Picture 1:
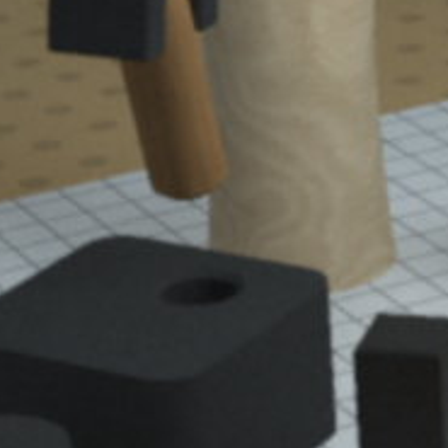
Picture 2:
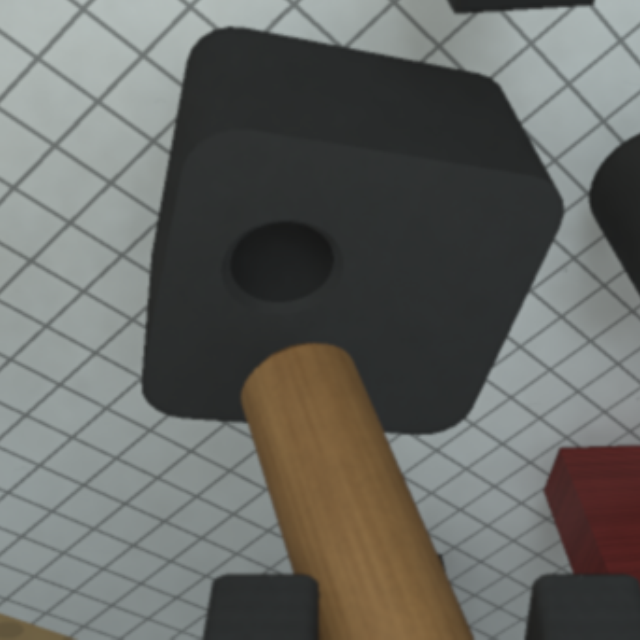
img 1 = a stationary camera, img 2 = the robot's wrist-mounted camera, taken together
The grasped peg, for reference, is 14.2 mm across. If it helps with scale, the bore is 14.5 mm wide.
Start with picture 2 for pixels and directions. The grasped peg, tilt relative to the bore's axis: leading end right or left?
Left
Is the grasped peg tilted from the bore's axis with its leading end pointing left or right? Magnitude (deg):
11° left
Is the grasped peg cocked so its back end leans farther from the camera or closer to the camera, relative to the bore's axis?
Farther
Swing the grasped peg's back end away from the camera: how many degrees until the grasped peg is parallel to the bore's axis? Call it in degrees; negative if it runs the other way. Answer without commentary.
-5
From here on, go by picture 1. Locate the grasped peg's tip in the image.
(191, 186)
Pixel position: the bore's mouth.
(198, 287)
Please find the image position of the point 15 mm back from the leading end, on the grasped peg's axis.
(173, 115)
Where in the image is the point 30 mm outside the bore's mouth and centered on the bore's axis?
(186, 133)
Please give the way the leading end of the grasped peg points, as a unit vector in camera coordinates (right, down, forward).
[0.15, 0.82, 0.55]
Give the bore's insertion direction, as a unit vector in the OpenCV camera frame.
[0.03, 0.92, 0.40]
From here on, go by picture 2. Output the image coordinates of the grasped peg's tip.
(294, 373)
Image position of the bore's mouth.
(283, 269)
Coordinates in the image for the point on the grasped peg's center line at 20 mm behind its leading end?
(346, 513)
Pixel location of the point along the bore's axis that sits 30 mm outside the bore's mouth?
(301, 438)
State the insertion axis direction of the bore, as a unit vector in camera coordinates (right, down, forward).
[-0.15, -0.58, 0.80]
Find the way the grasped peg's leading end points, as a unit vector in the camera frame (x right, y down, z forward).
[-0.34, -0.61, 0.71]
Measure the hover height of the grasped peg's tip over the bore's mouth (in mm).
20.0
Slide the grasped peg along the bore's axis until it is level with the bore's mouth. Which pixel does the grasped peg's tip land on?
(283, 268)
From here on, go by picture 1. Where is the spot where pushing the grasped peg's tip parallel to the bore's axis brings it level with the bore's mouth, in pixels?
(199, 287)
